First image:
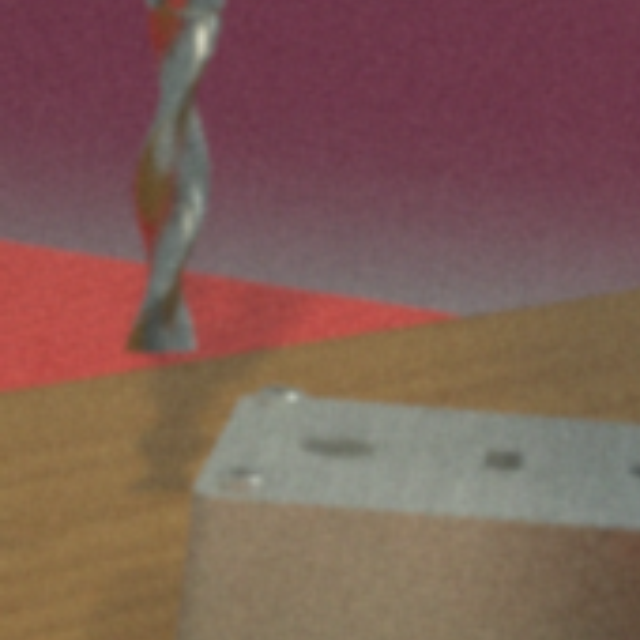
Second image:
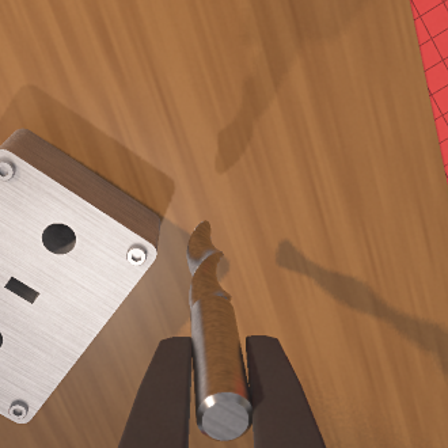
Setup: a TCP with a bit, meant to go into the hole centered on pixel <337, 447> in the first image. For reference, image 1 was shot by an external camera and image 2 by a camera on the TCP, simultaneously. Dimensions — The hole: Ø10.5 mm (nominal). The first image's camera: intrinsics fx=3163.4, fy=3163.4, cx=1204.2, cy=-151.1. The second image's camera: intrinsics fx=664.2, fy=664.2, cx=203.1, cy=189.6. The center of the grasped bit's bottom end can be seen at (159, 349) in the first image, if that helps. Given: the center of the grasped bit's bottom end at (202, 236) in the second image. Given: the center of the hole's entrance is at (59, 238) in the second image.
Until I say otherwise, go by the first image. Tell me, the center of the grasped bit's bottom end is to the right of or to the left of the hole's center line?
left
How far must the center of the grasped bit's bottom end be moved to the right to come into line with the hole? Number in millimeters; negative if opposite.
+24.6
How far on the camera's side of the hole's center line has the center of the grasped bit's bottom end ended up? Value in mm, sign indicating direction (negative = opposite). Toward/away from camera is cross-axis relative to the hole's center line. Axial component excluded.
-36.1
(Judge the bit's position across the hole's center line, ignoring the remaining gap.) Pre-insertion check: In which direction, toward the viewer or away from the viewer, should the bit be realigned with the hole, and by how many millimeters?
Toward the viewer, 36.1 mm
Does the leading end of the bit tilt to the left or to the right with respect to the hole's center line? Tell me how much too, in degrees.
2° right
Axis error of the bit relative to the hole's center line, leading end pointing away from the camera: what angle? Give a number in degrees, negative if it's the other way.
-1
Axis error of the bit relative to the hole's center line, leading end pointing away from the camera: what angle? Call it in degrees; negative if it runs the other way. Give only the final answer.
-1
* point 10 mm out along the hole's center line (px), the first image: (346, 372)
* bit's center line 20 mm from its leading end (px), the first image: (170, 208)
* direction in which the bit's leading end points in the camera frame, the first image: [-0.08, 1.00, 0.02]
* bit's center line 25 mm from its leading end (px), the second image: (207, 271)
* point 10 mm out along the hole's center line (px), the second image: (52, 252)
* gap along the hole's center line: 3.6 mm
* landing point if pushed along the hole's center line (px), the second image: (202, 231)
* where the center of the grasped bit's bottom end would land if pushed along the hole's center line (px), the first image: (156, 375)
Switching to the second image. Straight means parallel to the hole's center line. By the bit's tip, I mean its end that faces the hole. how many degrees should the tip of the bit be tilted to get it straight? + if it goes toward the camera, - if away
+2°
